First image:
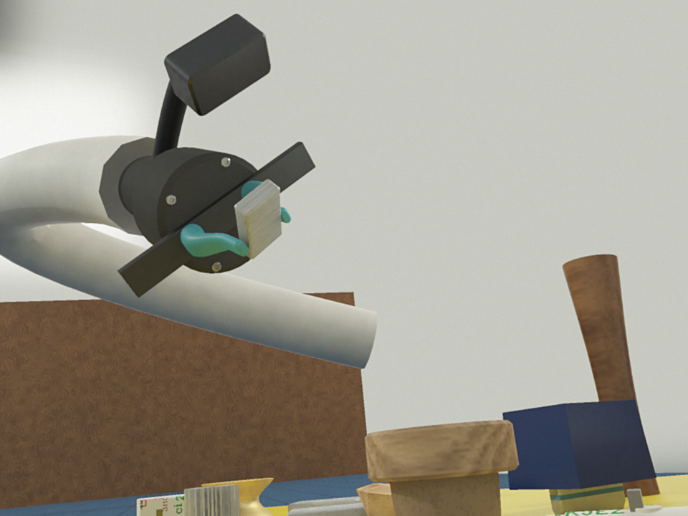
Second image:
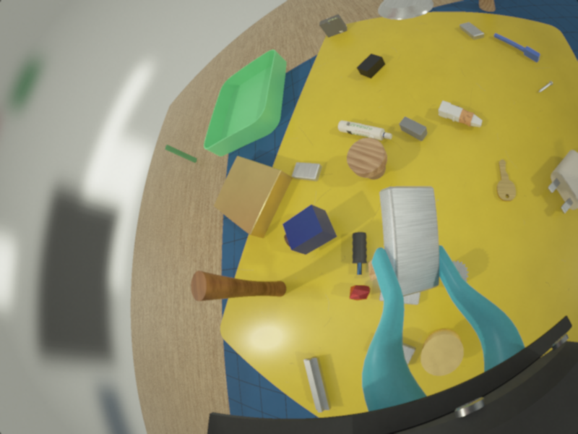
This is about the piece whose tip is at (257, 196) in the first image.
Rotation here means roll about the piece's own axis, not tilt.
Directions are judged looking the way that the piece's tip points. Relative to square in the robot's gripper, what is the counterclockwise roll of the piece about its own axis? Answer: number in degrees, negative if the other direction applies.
-6
